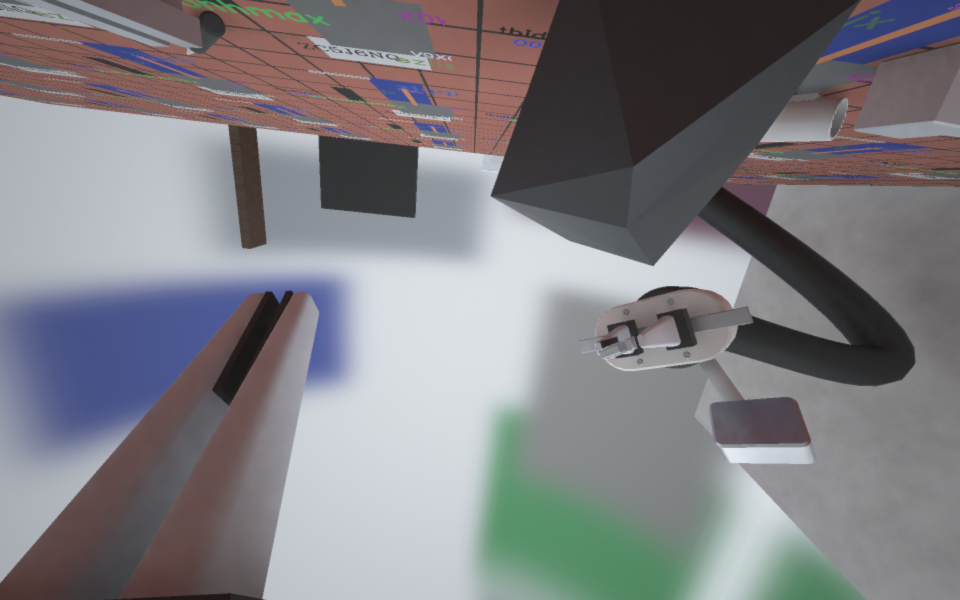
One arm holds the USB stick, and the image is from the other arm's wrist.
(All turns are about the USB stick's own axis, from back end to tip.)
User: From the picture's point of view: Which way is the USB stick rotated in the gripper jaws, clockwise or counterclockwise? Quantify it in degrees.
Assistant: counterclockwise, 11°
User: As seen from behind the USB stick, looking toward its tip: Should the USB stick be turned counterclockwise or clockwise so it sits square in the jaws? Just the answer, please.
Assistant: counterclockwise
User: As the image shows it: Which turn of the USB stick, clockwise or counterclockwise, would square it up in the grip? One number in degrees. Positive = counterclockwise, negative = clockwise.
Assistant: -11
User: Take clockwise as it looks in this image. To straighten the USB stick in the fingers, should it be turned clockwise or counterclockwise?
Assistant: clockwise
